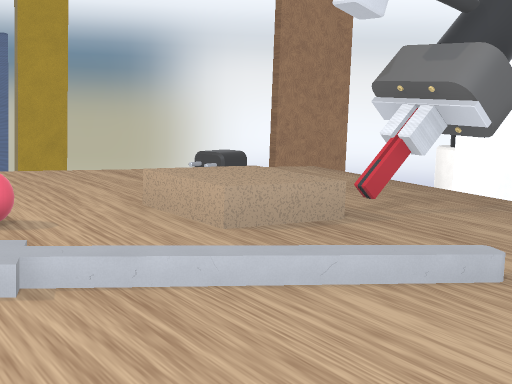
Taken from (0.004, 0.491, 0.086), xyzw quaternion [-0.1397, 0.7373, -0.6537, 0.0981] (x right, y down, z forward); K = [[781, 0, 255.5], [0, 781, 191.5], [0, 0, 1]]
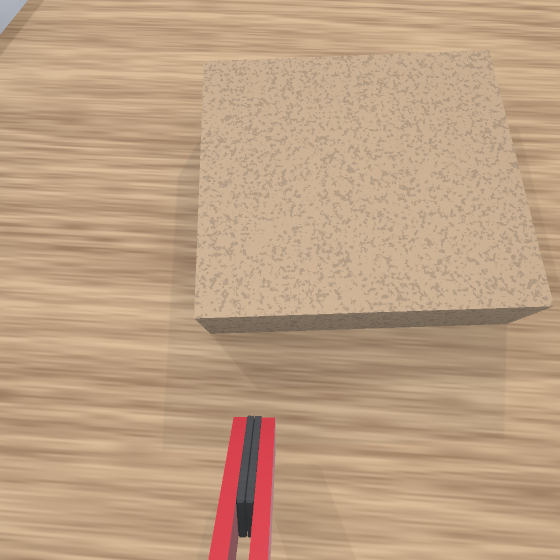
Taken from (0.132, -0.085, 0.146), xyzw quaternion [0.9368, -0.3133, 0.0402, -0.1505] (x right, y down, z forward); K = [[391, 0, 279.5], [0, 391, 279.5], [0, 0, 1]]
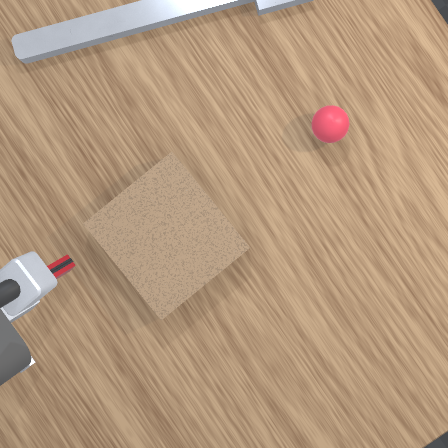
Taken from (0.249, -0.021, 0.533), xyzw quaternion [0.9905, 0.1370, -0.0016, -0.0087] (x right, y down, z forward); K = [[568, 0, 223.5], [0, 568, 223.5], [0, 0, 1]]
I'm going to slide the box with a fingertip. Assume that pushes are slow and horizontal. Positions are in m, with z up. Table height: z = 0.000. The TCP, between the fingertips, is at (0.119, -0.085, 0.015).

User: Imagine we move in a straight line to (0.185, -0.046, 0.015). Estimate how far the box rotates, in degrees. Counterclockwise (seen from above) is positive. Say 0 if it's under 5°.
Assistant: 0

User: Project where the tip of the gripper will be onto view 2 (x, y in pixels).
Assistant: (339, 225)

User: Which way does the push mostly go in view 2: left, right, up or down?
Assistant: up
